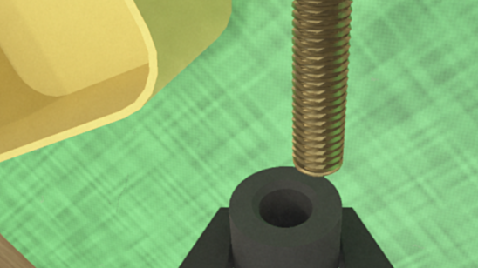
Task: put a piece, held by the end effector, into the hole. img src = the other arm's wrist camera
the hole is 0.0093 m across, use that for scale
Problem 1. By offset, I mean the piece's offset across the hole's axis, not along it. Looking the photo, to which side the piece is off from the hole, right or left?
Right
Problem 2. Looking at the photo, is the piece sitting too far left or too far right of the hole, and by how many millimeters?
Too far right, 5 mm
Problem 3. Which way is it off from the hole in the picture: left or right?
Right
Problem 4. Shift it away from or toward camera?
Away
